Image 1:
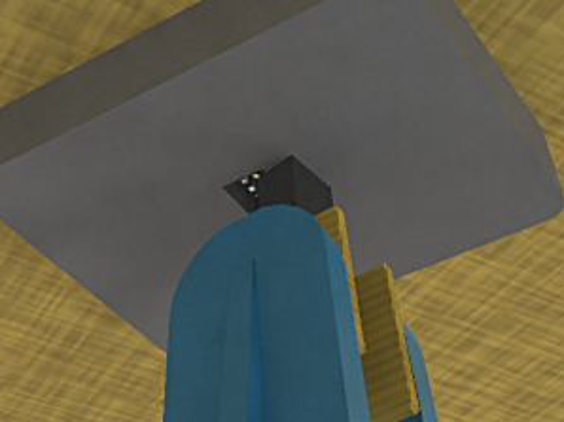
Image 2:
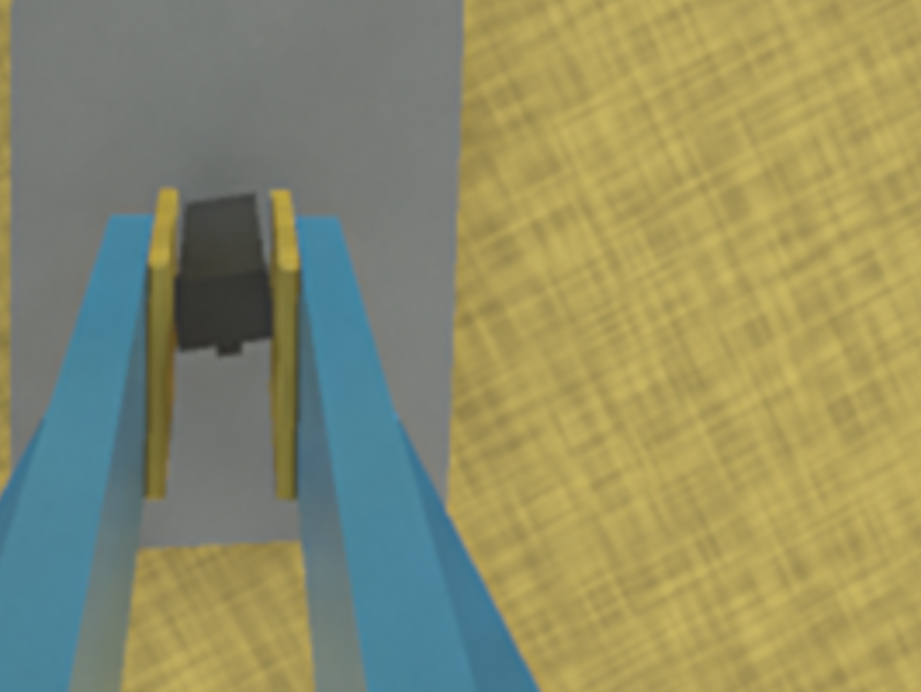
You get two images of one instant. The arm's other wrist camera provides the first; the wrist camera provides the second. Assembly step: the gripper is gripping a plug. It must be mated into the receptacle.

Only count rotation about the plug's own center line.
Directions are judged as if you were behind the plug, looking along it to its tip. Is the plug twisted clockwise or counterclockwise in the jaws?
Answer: counterclockwise
